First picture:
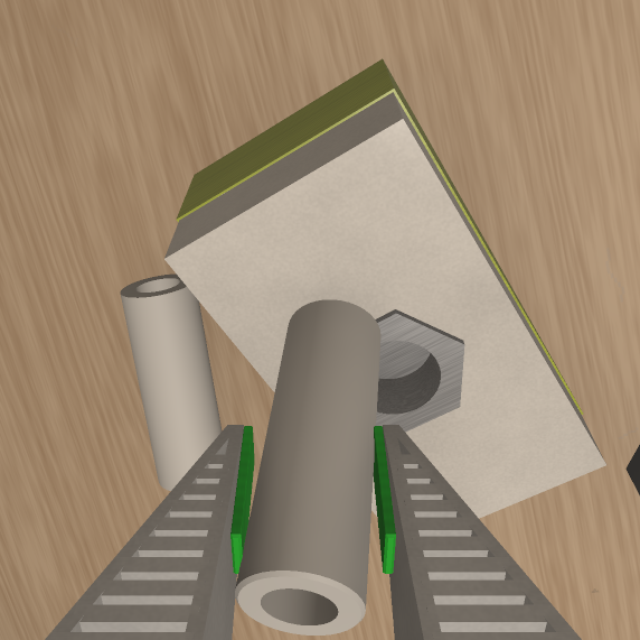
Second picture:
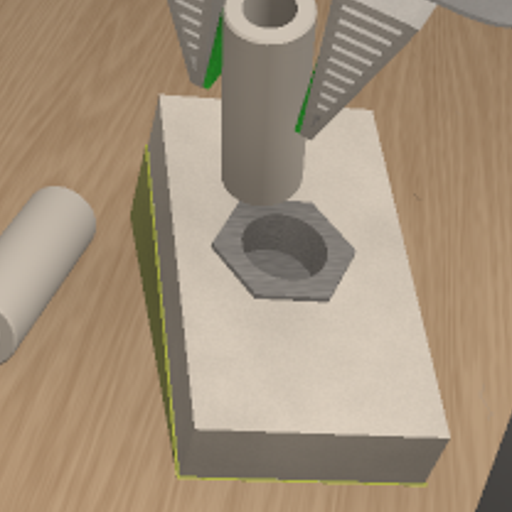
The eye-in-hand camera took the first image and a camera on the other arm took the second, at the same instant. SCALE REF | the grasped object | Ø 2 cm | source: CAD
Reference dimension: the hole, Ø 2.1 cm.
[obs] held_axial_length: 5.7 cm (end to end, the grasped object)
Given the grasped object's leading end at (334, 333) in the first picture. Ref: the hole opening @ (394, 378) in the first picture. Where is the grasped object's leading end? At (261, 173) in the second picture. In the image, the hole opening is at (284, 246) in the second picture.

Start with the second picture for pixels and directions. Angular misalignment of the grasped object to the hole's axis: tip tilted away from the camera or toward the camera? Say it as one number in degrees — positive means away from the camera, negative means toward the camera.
9.7
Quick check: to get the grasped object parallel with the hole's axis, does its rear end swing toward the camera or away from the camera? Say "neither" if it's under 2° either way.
away
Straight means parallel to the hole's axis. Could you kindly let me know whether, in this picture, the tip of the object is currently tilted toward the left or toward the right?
The tip is tilted toward the right.
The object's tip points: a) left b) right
b
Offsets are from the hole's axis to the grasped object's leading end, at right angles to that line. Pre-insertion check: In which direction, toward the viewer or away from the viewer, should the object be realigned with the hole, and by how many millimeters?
Toward the viewer, 17.7 mm
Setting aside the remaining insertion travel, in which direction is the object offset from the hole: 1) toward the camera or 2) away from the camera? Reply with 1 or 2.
2
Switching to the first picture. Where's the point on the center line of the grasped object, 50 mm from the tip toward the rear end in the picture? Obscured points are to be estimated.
(304, 562)
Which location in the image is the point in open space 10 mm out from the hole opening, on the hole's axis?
(399, 408)
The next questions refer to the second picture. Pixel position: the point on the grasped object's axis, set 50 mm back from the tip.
(268, 30)
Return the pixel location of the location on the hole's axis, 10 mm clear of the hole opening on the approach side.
(294, 218)
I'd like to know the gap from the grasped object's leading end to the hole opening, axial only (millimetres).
3.8 mm
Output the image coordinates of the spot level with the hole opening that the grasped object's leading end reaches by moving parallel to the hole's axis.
(258, 184)
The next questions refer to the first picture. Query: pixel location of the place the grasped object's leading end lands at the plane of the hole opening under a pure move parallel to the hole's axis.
(333, 323)
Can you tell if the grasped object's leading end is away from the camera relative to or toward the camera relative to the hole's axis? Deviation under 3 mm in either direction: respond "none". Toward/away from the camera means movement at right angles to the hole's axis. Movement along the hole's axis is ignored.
toward
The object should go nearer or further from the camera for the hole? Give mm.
Further, 16.7 mm.
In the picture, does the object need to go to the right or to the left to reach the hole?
It needs to go to the right.
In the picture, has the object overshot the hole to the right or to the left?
It has overshot to the left.
